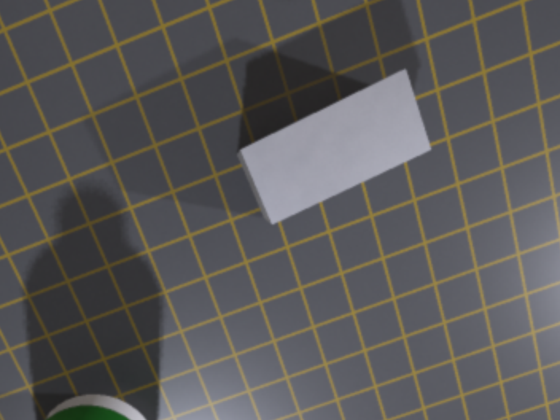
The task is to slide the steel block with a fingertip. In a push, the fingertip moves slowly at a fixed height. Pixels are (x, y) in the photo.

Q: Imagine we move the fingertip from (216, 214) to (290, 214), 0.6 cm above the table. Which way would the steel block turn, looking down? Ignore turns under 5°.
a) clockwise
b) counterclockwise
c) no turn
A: b
